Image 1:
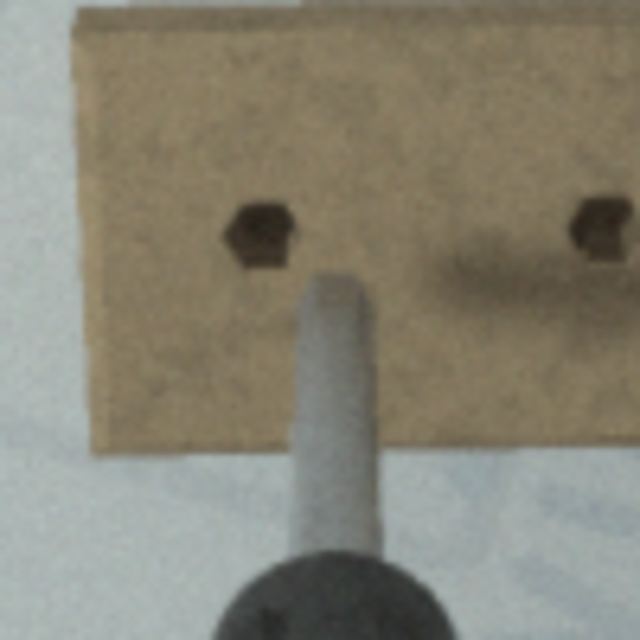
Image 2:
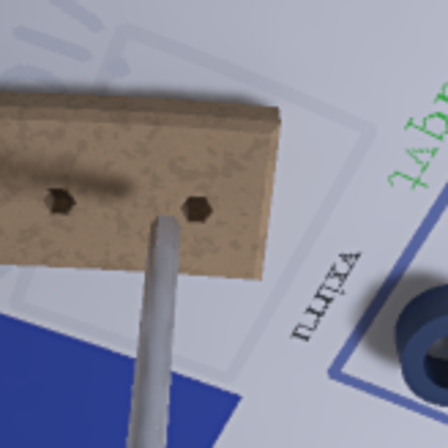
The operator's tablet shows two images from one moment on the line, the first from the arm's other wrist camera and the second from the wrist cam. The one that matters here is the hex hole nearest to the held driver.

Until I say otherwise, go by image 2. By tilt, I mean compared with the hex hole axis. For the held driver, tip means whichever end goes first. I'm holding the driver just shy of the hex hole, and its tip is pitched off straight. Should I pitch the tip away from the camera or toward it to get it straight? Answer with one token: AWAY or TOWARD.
AWAY
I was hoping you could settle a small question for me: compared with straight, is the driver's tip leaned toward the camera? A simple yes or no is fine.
Yes
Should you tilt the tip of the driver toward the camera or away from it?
away
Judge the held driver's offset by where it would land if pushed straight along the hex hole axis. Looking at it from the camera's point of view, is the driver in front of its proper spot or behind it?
front
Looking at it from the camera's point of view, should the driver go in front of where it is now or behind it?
behind
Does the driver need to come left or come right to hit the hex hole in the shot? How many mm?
Right, 5.2 mm
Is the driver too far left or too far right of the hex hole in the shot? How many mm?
Left, 5.2 mm
